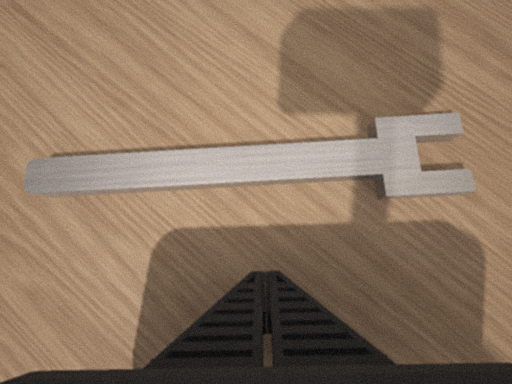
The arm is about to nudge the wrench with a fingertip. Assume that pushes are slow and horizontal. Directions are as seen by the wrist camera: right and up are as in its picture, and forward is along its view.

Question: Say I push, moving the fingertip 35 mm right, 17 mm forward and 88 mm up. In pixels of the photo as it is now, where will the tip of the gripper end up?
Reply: [336, 89]

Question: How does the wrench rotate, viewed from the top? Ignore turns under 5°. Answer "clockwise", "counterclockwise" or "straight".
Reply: counterclockwise
